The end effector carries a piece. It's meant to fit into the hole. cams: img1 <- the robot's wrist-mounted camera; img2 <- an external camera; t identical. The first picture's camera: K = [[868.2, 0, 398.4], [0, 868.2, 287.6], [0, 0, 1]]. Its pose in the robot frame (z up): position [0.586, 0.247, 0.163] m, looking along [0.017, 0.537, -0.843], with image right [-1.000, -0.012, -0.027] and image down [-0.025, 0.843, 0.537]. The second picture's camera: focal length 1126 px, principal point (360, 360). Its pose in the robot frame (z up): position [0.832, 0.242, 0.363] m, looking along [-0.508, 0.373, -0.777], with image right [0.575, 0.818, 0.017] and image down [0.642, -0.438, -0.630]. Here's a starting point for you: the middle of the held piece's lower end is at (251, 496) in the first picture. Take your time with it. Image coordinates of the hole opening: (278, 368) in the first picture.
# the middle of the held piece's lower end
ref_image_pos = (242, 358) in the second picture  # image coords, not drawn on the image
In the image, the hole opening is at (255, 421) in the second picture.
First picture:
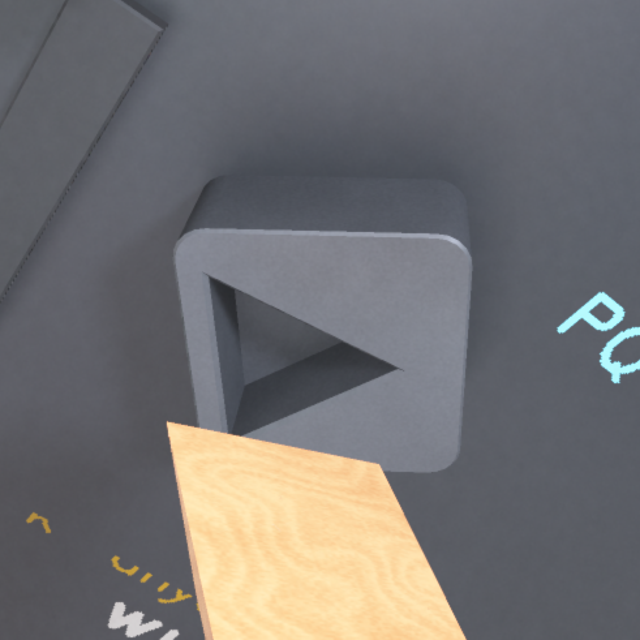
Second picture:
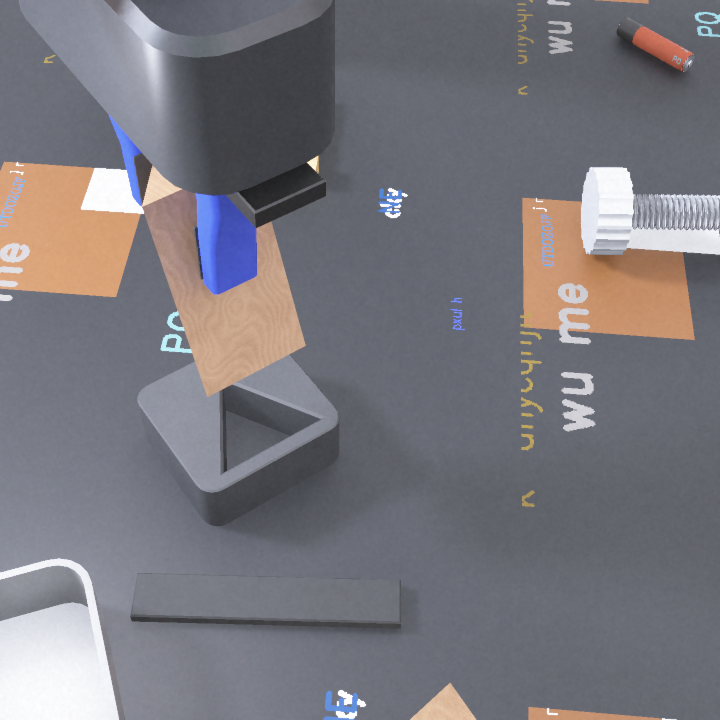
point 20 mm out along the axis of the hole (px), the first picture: (262, 435)
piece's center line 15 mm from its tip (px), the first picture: (271, 564)
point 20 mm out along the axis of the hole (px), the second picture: (252, 388)
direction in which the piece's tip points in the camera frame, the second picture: [0.20, 0.82, 0.53]
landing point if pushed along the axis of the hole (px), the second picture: (248, 422)
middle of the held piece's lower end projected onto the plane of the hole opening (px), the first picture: (282, 359)
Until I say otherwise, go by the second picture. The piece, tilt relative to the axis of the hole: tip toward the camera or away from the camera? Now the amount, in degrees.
toward, 19°
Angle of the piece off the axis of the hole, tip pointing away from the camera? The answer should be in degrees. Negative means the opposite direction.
-19
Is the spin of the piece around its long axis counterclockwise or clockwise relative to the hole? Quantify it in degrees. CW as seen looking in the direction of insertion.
0°
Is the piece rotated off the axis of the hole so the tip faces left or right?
right
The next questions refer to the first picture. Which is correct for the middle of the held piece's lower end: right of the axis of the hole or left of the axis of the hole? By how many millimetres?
right, 0.4 mm
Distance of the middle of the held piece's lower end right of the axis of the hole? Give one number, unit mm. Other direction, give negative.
+0.4
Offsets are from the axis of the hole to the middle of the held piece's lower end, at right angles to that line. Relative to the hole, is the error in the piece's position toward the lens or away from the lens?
Toward the lens
